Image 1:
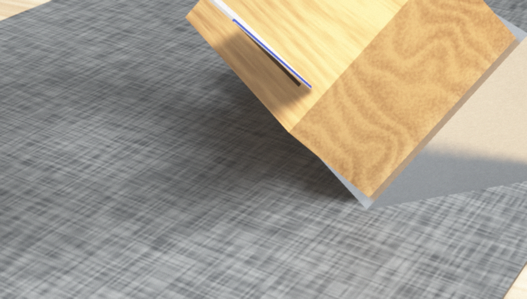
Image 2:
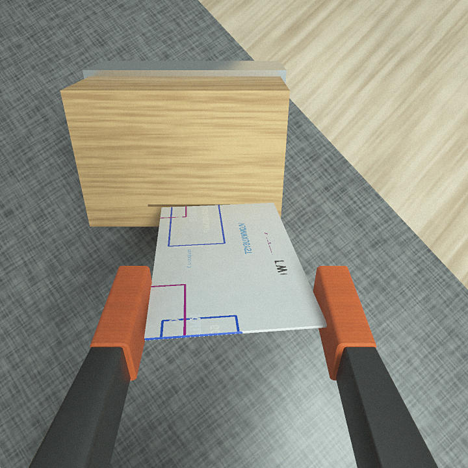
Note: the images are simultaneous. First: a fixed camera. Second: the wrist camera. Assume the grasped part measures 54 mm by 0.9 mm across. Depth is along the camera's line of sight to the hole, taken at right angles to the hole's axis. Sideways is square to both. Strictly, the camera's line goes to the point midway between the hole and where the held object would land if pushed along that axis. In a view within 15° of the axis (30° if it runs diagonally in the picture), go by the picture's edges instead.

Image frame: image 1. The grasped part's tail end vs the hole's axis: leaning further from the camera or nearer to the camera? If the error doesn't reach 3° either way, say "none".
Nearer
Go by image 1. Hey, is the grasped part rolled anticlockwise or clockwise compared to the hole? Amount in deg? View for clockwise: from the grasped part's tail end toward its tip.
0°
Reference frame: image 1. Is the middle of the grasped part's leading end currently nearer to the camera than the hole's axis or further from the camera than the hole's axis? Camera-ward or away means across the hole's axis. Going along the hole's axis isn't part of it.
Nearer
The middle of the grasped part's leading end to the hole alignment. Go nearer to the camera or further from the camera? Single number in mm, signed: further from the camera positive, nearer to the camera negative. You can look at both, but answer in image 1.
7.8
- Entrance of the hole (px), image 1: [265, 51]
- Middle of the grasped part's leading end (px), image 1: [270, 48]
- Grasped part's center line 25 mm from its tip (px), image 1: [219, 3]
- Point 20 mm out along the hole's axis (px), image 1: [223, 14]
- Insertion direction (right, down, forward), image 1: [0.65, 0.50, 0.57]
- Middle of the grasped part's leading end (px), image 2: [218, 205]
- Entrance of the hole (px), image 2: [202, 205]
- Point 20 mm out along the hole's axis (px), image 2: [199, 225]
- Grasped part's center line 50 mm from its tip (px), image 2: [227, 264]
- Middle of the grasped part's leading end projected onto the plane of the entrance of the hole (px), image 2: [218, 202]
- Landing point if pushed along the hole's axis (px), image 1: [279, 56]
